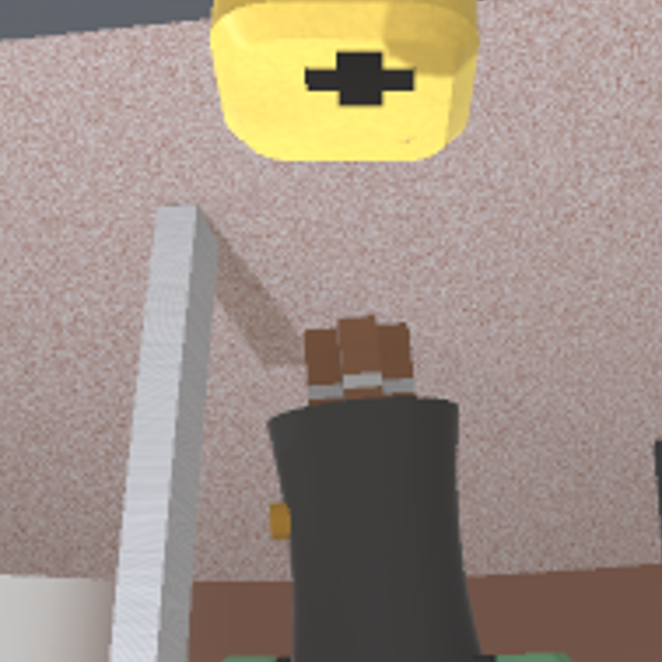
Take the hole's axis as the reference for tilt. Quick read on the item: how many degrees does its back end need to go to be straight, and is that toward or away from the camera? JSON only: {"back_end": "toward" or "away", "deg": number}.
{"back_end": "toward", "deg": 3}

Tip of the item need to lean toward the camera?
No

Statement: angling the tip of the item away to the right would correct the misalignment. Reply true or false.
true

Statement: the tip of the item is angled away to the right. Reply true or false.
false

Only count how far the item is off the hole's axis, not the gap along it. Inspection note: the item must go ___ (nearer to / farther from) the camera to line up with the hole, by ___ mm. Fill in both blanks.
Nearer to, 3.7 mm
